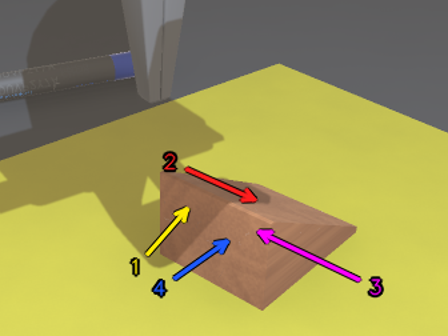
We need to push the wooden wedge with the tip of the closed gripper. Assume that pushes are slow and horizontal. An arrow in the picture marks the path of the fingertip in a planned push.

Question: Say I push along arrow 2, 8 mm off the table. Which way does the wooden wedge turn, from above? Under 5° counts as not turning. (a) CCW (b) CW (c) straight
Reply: b
